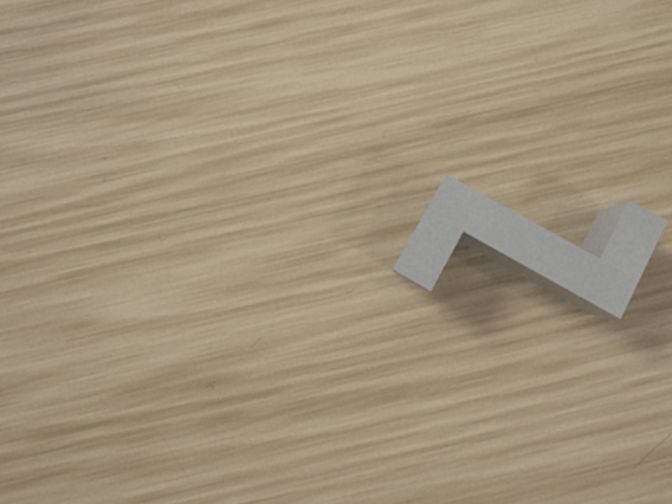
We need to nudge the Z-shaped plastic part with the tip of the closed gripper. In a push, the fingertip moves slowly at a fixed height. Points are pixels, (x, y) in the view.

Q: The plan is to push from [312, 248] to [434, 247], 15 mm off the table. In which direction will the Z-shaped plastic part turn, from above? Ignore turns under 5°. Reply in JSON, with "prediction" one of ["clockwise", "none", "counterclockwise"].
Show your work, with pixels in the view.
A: In the view, it goes mostly right.
The center of mass is at [521, 247].
The push's line passes through the center of mass.
Pushing right, through the center of mass, slides it with almost no turn.
Answer: {"prediction": "none"}
